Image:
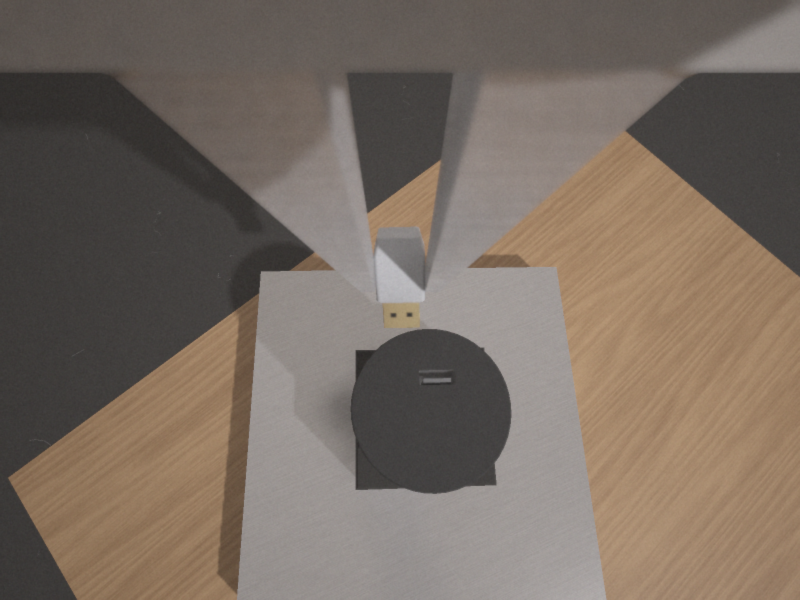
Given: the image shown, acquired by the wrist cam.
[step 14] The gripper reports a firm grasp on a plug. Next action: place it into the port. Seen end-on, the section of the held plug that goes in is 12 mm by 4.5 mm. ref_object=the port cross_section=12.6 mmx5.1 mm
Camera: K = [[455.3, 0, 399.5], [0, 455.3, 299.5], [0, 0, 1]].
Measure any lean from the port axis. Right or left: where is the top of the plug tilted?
left

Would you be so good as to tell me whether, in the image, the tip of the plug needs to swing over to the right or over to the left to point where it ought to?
It needs to swing 3° over to the left.

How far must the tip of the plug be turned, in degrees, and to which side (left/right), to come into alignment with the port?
3 degrees, left

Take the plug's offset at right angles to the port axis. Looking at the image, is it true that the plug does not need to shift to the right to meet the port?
No

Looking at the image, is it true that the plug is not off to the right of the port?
Yes

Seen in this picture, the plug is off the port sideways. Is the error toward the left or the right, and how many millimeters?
Toward the left, 12 mm

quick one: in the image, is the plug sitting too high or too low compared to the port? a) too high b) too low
a

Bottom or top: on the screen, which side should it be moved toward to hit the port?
bottom

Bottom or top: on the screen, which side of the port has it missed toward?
top

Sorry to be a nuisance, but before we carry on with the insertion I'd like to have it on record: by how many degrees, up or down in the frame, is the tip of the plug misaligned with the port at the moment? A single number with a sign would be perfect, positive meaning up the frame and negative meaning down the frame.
-35°
